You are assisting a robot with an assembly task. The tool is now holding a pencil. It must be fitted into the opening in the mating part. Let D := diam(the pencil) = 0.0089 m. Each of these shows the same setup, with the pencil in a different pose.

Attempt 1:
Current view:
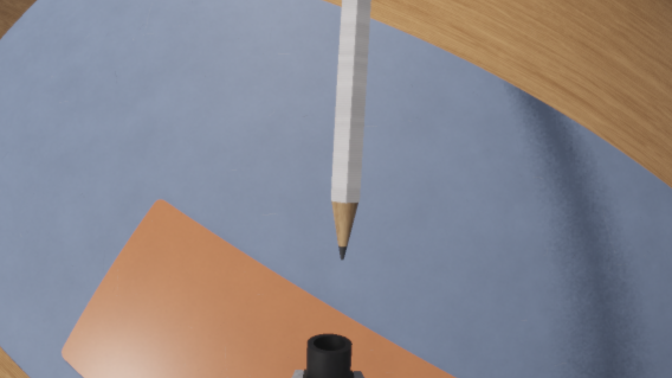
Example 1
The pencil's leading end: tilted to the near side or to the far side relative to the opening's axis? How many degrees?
Far side, 3°
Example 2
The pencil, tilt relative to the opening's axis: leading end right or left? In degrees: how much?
0°
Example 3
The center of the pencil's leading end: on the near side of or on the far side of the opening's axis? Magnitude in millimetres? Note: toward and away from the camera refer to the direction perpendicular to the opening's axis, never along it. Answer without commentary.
0 mm
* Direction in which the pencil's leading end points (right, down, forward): [-0.06, 0.97, 0.24]
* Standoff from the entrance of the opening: 27 mm

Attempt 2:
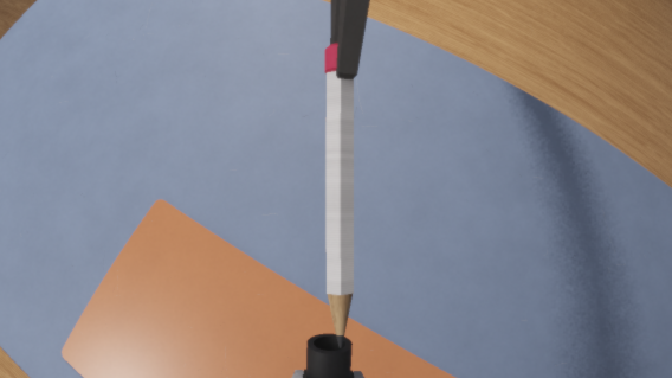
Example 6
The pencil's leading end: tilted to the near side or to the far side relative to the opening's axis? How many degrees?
Near side, 7°
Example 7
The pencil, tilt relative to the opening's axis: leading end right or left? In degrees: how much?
Right, 3°
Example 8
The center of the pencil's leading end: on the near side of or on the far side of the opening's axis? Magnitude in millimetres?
Near side, 3 mm
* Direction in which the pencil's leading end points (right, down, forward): [0.00, 1.00, 0.08]
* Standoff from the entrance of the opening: 0 mm

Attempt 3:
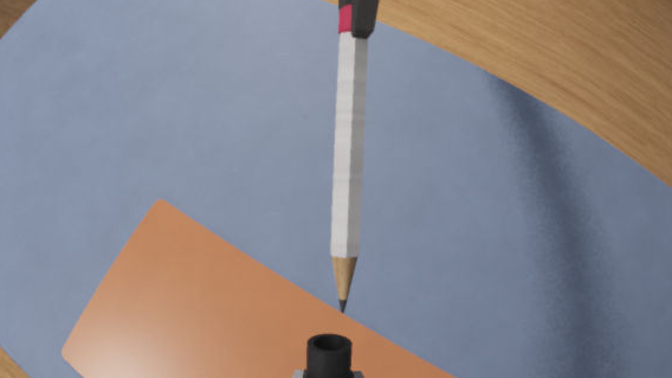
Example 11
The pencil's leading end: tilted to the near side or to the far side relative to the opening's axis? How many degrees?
Near side, 4°
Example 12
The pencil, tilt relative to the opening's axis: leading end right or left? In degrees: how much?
0°
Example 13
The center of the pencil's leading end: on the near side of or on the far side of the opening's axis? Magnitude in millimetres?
Near side, 2 mm
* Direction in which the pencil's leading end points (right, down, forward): [-0.04, 0.99, 0.14]
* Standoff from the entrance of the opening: 11 mm

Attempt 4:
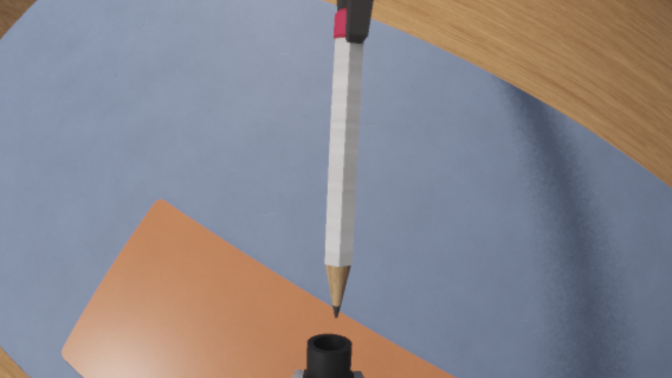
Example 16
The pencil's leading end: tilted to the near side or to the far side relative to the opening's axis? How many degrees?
0°
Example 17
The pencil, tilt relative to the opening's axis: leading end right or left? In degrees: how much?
0°
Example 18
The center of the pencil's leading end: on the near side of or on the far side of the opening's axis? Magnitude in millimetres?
0 mm
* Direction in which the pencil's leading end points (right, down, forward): [-0.05, 0.98, 0.20]
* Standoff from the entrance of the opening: 9 mm

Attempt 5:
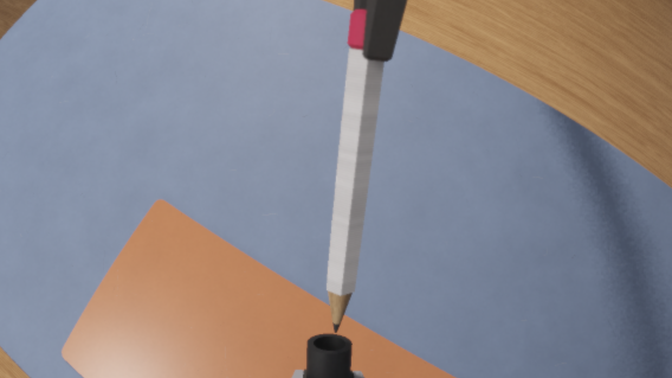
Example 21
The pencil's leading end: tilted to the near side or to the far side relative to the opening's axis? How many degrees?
Far side, 17°
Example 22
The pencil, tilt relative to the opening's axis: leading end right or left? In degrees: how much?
Left, 3°
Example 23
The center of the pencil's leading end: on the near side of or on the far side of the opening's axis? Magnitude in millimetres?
0 mm
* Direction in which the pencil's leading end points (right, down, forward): [-0.11, 0.88, 0.47]
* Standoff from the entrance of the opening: 4 mm

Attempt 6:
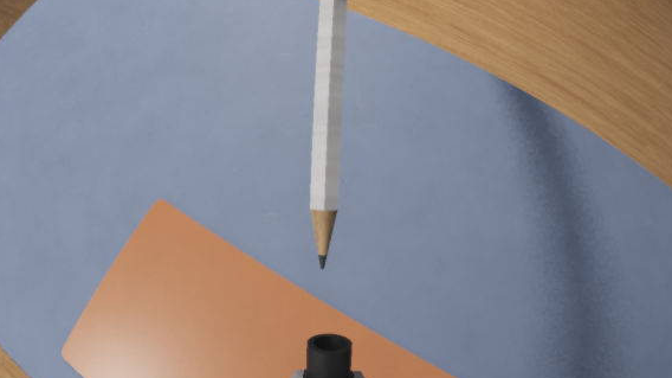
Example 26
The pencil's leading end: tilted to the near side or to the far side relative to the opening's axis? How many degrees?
Near side, 3°
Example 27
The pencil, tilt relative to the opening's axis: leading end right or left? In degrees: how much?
0°
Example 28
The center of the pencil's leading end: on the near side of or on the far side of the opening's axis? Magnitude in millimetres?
Near side, 1 mm
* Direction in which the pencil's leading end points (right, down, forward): [-0.04, 0.99, 0.15]
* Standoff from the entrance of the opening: 24 mm

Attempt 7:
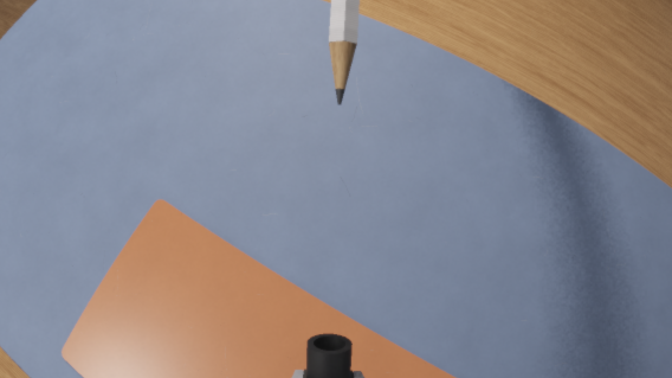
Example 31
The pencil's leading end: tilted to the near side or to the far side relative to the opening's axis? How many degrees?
0°
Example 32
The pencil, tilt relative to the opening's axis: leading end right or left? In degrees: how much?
0°
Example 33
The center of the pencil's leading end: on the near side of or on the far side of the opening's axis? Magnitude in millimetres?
0 mm
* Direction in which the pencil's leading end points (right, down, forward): [-0.05, 0.98, 0.20]
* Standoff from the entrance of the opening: 70 mm

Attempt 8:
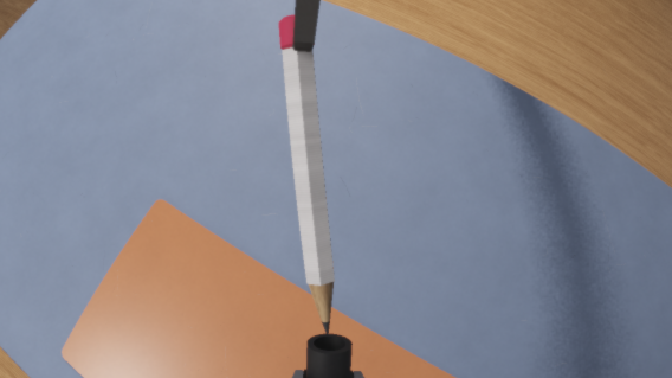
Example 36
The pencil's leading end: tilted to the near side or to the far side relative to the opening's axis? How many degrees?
Far side, 4°
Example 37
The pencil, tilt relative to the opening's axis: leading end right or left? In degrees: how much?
Right, 8°
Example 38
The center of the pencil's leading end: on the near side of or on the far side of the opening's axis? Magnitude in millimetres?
Near side, 2 mm
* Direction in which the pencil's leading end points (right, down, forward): [0.08, 0.96, 0.27]
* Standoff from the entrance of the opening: 5 mm
